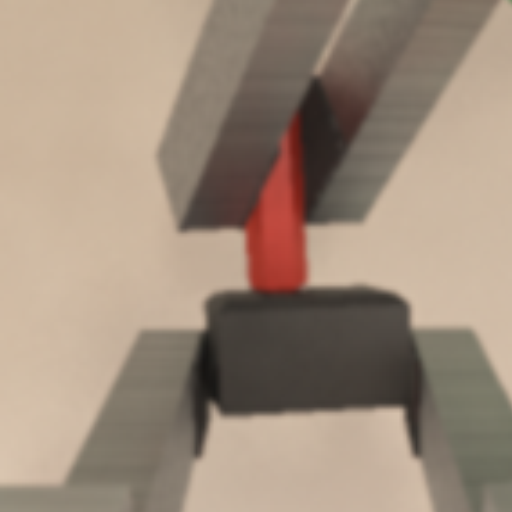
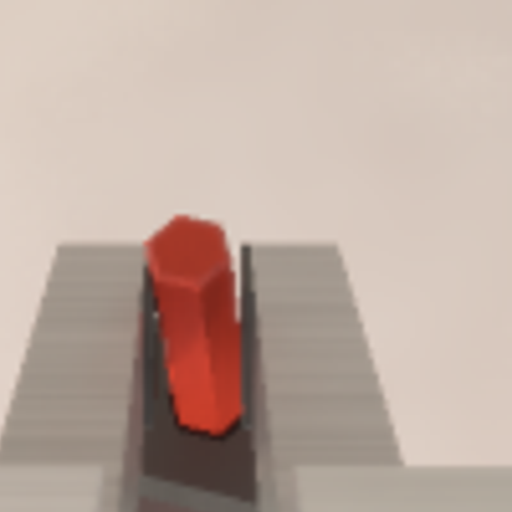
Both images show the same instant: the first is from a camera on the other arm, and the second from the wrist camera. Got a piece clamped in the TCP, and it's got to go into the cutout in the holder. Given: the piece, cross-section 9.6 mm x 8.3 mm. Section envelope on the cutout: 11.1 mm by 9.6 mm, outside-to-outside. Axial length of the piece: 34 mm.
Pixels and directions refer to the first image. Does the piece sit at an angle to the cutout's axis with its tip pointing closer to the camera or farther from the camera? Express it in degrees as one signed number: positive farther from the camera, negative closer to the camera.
+8

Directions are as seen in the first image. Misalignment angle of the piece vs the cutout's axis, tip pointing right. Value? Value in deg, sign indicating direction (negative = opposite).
+2

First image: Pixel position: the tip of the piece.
(278, 287)

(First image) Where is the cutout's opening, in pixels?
(279, 292)

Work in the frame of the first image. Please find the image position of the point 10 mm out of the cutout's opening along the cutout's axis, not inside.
(277, 229)

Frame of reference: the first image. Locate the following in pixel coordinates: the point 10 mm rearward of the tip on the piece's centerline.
(274, 225)

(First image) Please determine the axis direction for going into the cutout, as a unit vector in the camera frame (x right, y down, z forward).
[0.03, 0.98, 0.17]

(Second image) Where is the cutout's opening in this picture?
(210, 404)

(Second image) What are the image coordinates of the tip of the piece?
(210, 401)

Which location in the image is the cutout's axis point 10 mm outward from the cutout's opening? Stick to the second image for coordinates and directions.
(212, 356)

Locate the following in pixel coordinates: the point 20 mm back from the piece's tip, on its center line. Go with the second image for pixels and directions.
(197, 317)

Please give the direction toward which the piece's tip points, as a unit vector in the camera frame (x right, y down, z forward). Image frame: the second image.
[0.04, 0.45, 0.89]

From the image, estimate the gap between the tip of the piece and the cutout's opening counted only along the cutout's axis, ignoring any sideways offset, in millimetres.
0.7

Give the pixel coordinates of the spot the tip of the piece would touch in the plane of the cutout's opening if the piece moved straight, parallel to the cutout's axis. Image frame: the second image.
(210, 404)

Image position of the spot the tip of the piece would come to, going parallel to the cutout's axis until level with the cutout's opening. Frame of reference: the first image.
(279, 292)

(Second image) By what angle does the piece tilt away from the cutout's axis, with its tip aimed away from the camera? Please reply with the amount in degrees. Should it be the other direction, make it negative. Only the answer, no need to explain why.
+6

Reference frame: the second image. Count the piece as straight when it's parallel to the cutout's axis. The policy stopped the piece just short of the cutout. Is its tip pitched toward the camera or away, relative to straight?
Its tip is pitched away from the camera.
